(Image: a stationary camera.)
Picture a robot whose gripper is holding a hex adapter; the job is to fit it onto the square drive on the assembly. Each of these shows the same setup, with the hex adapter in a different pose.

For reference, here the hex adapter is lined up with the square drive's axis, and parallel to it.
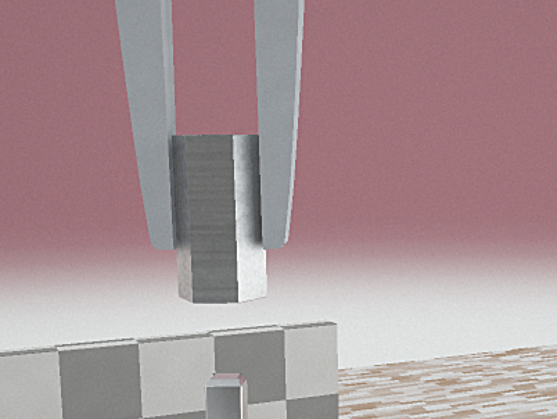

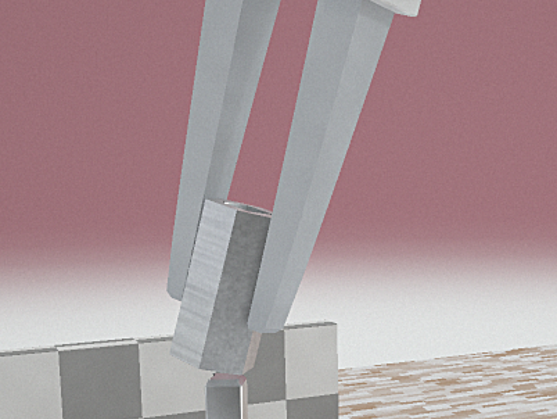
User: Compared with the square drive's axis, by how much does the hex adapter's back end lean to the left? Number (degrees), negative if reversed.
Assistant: -15
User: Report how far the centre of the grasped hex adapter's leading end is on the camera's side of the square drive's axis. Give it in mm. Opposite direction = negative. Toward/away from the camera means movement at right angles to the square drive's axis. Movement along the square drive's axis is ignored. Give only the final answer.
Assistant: -2.1
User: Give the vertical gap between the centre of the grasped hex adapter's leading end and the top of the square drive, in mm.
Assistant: 3.6

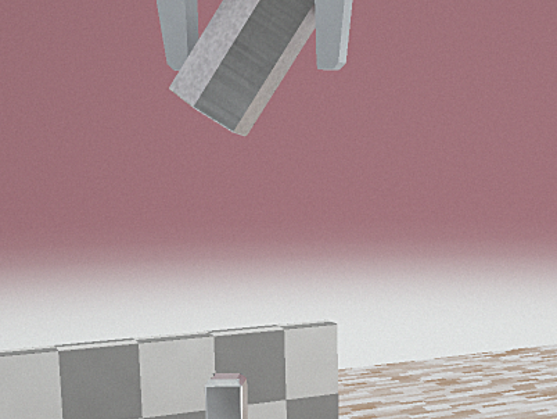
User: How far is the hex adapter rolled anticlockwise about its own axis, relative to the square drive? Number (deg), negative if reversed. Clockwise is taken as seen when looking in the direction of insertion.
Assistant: 21
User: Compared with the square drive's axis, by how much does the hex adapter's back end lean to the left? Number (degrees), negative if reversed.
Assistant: -33
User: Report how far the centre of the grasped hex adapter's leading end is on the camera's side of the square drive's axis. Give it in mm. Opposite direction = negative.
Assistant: -4.5
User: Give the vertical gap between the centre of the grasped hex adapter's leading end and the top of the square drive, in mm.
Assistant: 66.4

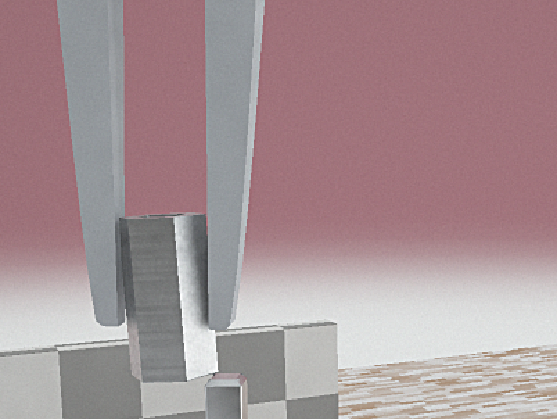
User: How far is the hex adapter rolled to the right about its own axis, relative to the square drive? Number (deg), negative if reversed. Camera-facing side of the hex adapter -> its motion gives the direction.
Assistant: -2
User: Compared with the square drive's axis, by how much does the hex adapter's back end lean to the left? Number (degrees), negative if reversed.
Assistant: 2
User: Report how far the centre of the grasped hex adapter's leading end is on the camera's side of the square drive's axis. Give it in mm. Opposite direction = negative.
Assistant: -2.9
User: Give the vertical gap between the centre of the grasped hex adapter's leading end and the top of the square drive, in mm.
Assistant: 0.6

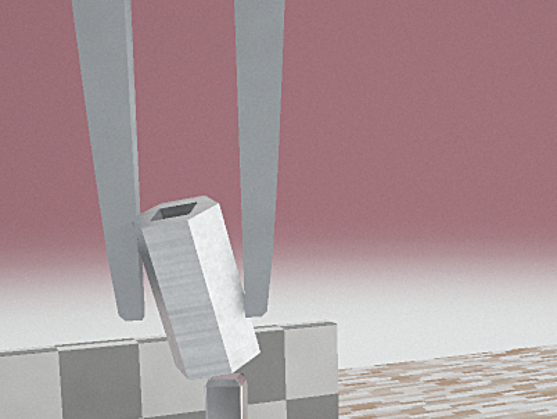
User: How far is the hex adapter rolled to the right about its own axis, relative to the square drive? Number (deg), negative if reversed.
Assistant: -3
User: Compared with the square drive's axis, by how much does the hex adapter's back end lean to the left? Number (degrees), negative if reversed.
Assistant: 13
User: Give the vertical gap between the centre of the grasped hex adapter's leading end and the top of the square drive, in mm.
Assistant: 4.2

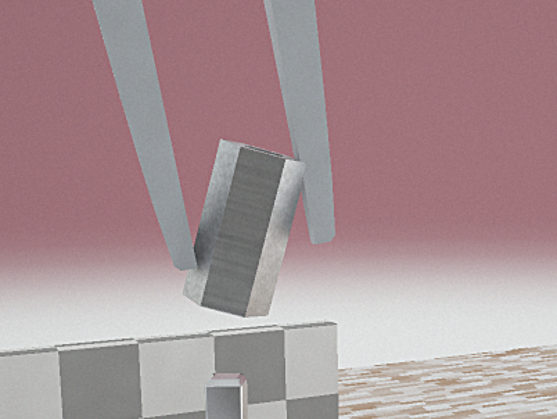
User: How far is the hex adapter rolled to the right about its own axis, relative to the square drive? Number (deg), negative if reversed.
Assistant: 6
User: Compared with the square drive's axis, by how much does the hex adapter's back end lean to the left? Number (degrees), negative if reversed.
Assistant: -16
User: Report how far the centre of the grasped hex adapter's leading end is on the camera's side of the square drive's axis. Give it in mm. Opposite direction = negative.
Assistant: -2.8
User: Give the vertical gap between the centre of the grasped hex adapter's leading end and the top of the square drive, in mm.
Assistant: 18.0

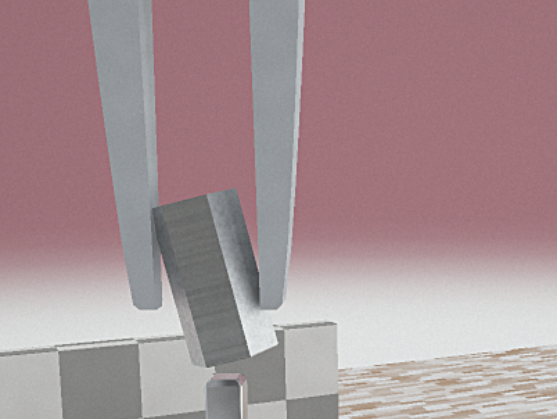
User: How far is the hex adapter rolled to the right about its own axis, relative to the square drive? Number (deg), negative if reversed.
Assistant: 0
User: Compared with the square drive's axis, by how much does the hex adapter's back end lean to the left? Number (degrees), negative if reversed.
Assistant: 13
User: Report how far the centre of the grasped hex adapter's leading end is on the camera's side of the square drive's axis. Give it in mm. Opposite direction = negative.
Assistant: 4.2
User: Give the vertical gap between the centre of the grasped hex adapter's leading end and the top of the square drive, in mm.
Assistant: 6.2

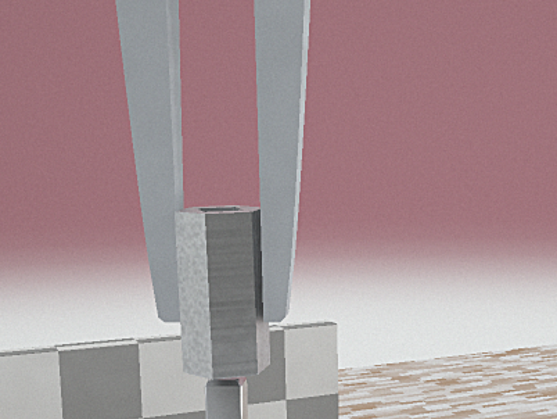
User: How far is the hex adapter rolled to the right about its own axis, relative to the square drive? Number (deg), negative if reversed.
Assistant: 21
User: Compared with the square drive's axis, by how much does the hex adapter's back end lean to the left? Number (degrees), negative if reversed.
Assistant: 1
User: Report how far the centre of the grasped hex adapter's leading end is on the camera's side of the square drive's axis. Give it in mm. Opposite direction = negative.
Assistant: 2.0
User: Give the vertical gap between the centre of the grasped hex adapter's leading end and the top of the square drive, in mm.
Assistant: 2.4
